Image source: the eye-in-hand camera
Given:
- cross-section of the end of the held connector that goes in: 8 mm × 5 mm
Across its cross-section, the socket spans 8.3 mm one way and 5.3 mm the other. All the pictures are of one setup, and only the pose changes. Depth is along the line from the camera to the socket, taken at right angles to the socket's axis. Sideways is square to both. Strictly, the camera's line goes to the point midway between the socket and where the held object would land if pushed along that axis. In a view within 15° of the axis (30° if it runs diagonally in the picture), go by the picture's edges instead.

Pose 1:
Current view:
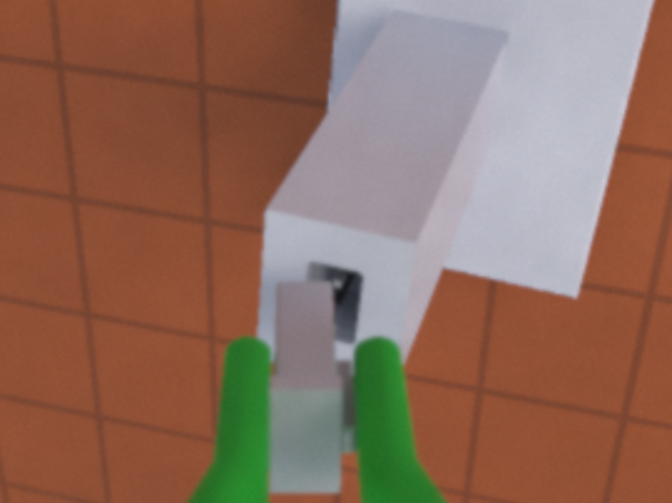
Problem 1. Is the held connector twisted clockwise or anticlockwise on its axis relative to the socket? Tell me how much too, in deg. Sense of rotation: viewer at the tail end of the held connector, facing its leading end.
anticlockwise, 6 degrees
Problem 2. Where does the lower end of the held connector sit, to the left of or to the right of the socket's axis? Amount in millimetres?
left, 1.6 mm
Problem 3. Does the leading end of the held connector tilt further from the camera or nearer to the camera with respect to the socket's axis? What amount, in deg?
further, 14 degrees
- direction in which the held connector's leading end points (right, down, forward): [0.00, -0.49, 0.87]

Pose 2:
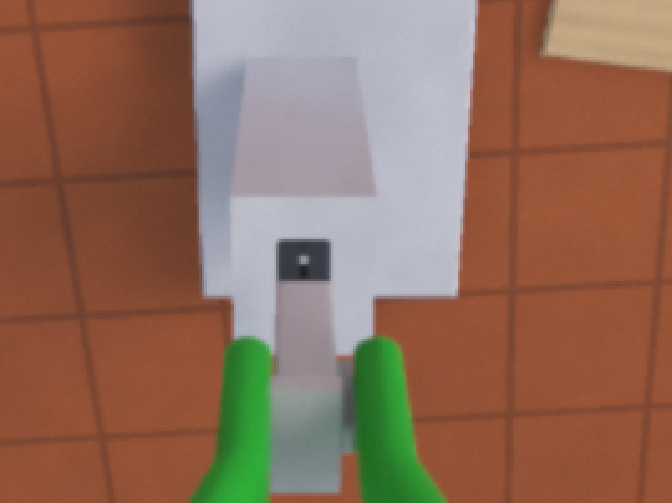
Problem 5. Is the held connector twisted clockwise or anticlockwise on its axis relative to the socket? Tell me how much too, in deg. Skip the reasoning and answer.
0 degrees
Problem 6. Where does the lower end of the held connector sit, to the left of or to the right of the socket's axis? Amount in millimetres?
0.0 mm
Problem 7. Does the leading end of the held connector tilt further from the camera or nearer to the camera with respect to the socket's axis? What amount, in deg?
0 degrees
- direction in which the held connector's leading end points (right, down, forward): [0.00, -0.49, 0.87]

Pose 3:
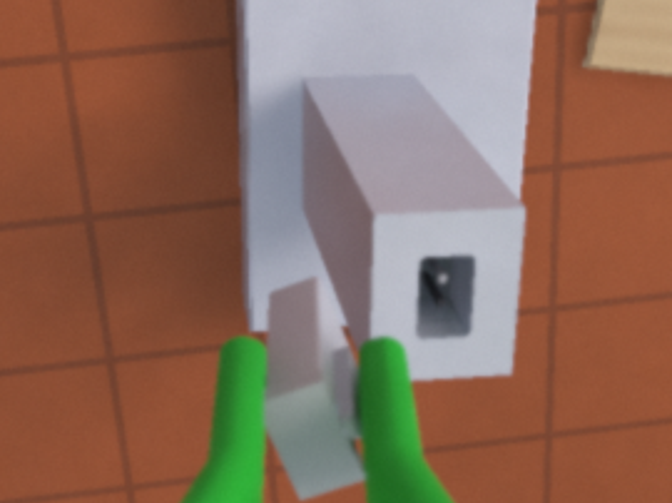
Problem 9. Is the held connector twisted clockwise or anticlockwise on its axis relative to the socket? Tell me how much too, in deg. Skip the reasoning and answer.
anticlockwise, 21 degrees
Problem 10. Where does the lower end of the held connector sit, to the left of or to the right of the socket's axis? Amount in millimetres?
left, 12.3 mm
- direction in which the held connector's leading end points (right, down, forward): [0.00, -0.49, 0.87]

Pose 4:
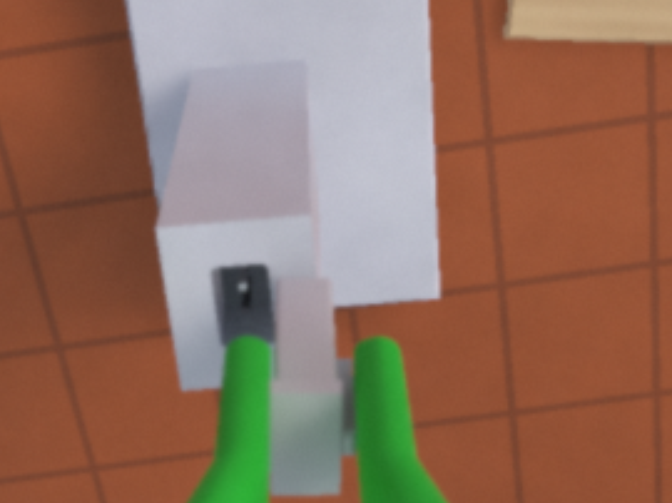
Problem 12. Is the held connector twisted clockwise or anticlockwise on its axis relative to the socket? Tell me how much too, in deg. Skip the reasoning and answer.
clockwise, 5 degrees
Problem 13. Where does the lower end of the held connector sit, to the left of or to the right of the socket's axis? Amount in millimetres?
right, 5.5 mm
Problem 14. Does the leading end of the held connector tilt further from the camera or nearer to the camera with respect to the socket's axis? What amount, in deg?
nearer, 1 degree
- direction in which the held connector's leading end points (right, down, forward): [0.00, -0.52, 0.85]

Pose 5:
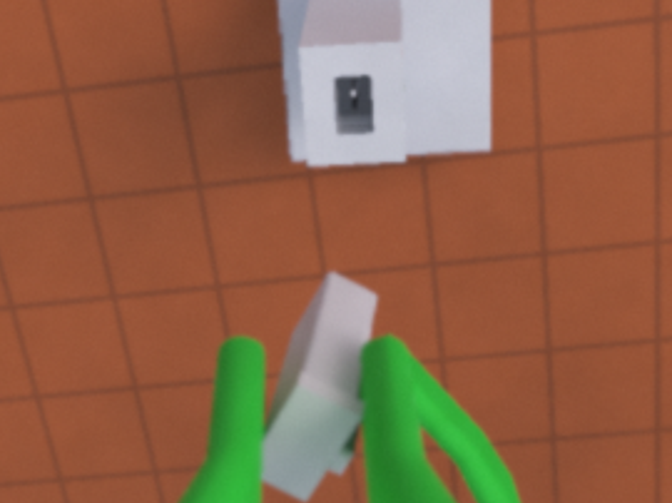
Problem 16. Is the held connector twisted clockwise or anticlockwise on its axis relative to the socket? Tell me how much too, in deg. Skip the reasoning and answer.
clockwise, 31 degrees
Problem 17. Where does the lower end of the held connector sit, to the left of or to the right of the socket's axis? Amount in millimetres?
left, 0.3 mm
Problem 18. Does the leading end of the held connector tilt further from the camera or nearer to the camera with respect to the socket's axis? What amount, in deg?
nearer, 1 degree
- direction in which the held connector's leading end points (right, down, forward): [0.14, -0.52, 0.84]

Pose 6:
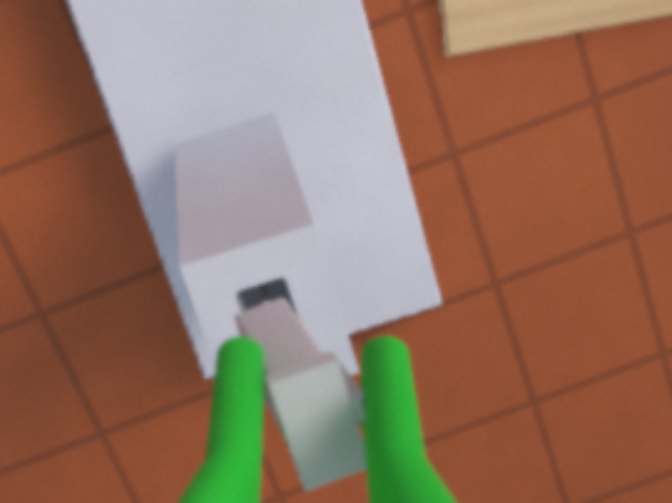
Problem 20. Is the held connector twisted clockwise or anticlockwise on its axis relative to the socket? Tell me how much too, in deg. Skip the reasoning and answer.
0 degrees
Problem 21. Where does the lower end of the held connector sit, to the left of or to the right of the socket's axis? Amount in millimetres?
left, 0.5 mm
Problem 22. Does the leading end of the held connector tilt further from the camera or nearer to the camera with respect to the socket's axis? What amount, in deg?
further, 4 degrees
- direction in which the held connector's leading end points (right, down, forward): [-0.20, -0.33, 0.92]

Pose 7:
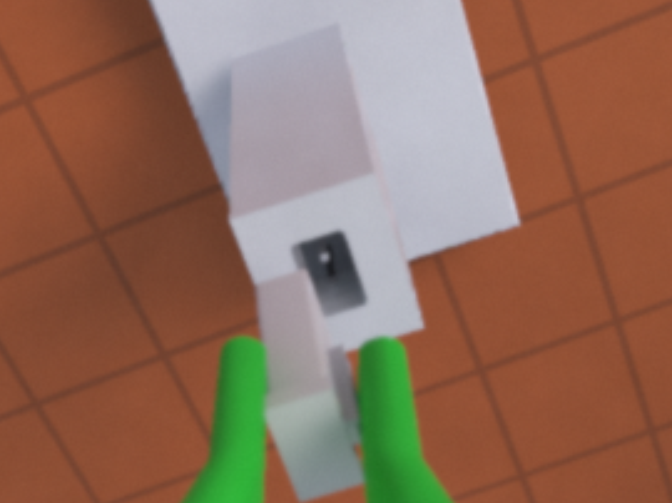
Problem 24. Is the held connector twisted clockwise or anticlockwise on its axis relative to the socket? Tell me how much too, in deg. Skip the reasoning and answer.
clockwise, 1 degree
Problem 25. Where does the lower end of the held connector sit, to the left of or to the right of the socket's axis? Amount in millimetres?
left, 3.7 mm
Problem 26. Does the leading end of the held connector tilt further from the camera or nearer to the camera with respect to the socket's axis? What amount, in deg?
nearer, 2 degrees
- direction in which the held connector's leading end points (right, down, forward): [-0.08, -0.55, 0.83]

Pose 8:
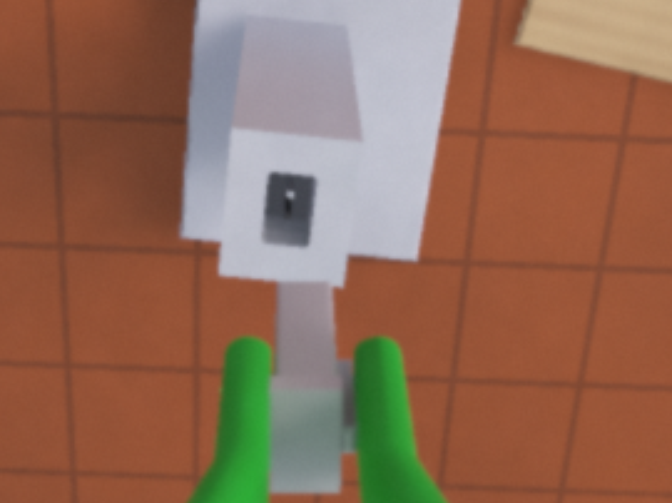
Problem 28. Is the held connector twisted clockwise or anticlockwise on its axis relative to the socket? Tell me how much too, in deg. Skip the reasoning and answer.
anticlockwise, 6 degrees
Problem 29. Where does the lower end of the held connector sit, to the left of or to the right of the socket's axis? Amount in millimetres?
right, 1.5 mm
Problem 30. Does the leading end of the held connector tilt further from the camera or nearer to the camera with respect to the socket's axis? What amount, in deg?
0 degrees
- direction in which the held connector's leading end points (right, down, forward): [0.00, -0.49, 0.87]
